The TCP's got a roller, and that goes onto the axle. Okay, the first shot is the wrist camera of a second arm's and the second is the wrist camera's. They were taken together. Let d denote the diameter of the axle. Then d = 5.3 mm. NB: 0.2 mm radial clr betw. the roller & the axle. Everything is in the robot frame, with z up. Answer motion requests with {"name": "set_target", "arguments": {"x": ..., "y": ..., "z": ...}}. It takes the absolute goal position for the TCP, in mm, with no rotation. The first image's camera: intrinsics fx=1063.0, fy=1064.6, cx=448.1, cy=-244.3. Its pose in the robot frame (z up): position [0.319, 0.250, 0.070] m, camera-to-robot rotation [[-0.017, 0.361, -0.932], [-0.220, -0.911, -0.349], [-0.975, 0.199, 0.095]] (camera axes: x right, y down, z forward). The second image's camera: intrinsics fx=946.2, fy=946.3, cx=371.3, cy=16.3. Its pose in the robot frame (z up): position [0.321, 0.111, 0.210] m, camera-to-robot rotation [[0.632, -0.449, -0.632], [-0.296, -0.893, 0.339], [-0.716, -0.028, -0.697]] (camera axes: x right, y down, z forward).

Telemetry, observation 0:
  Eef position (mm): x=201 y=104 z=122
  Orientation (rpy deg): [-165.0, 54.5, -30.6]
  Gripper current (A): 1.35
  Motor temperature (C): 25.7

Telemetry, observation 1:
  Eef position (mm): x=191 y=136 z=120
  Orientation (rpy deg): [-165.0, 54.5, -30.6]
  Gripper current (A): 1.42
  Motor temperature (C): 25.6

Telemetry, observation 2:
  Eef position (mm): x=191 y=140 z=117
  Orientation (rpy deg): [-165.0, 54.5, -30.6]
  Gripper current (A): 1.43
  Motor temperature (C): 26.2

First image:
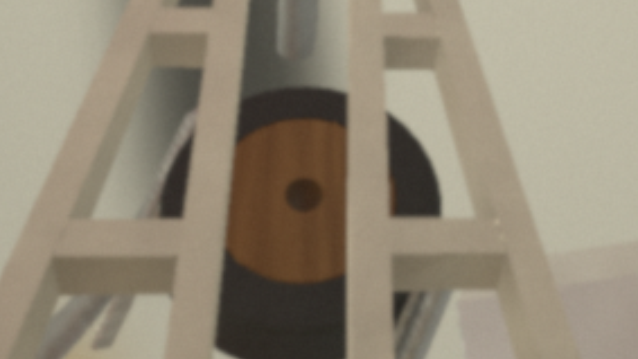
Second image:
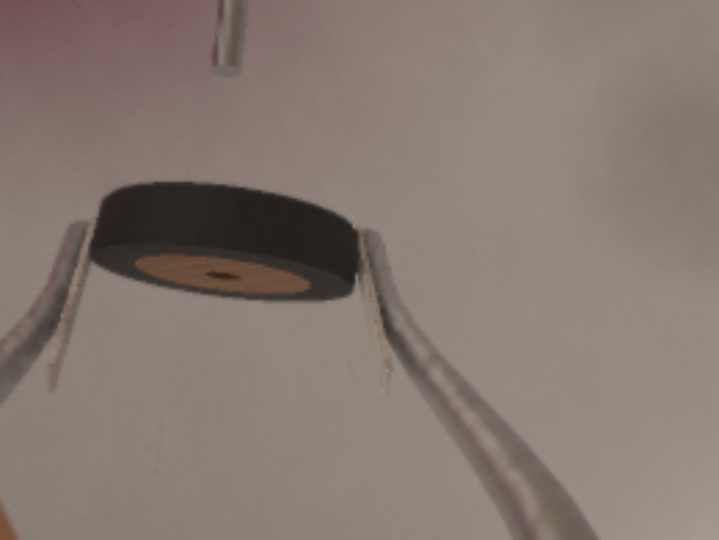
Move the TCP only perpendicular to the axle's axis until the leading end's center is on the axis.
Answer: {"name": "set_target", "arguments": {"x": 188, "y": 141, "z": 119}}
